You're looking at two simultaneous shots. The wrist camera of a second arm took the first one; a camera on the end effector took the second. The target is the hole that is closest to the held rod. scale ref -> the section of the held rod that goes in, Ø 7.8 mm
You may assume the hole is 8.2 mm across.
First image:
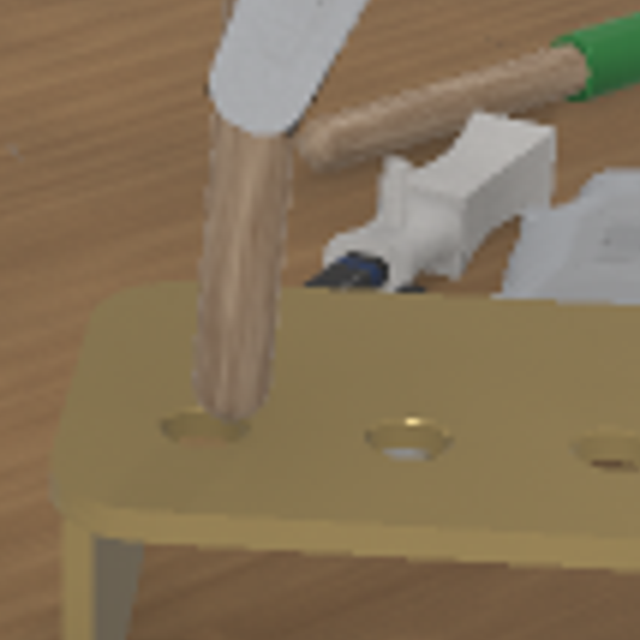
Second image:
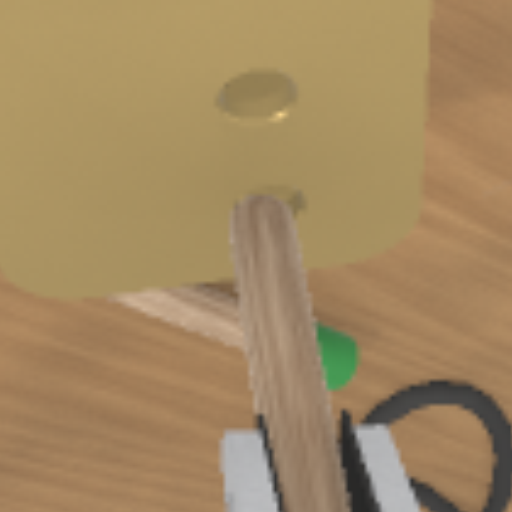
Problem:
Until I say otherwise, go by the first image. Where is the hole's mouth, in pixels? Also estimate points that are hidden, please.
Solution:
(204, 426)
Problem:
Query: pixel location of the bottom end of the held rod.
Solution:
(228, 416)
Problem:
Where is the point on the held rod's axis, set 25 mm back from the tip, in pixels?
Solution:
(249, 180)
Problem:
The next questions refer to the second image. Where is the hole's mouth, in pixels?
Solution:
(269, 208)
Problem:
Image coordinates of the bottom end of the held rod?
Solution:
(257, 202)
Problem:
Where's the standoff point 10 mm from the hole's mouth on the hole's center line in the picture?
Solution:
(280, 277)
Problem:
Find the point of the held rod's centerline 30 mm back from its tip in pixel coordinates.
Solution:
(294, 420)
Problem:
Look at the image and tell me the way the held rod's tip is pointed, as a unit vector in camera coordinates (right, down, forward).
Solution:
[-0.04, -0.75, 0.66]
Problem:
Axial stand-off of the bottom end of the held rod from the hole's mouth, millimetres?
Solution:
0.6 mm
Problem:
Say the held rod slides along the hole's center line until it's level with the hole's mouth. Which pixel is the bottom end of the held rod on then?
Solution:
(256, 198)
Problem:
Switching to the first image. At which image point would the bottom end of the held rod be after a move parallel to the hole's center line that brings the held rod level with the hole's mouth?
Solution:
(228, 421)
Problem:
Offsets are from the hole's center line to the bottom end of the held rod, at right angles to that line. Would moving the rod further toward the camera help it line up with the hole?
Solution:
Yes
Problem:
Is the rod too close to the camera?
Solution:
No.
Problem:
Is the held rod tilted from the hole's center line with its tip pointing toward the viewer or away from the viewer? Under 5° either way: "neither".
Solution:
neither
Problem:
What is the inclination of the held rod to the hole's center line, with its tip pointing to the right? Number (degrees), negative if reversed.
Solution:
-3
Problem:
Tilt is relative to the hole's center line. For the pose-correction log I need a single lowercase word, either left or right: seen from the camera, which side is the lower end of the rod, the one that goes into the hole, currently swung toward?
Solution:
left
